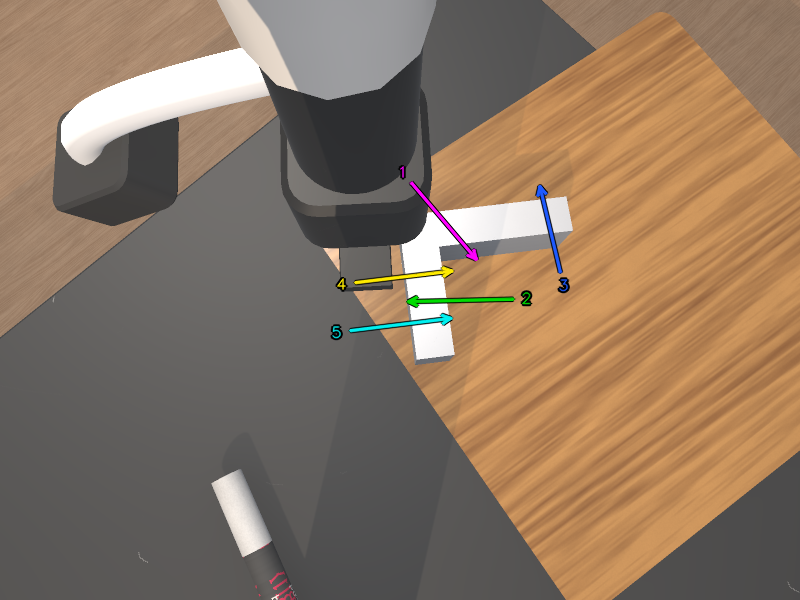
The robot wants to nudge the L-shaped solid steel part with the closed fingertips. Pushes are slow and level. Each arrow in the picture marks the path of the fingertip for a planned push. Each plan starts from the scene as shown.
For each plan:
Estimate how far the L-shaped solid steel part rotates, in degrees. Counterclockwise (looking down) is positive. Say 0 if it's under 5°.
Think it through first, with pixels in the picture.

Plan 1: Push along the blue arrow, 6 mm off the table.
Center of mass: [460, 261]
Path: [560, 271] to [540, 186]
Looking along the push, its line passes 56 mm right of the center of mass.
Pushing on the right turns it counterclockwise.
Answer: 32

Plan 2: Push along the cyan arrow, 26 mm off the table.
Center of mass: [460, 261]
Path: [350, 330] to [450, 318]
Looking along the push, its line passes 33 mm right of the center of mass.
Pushing on the right turns it counterclockwise.
Answer: 18
